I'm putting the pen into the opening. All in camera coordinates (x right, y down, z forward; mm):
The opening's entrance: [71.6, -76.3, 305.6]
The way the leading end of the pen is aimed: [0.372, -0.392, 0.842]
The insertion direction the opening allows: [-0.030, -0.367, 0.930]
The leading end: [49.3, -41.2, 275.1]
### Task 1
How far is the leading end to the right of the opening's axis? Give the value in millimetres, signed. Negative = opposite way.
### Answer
-23.6
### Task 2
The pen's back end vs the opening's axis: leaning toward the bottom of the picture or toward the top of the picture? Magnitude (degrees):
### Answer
Down, 3.2°
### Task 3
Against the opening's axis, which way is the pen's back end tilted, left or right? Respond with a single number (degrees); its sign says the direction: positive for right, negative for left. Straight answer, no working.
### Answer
-23.5
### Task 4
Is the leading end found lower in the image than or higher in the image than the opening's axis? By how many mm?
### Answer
Lower, 21.4 mm
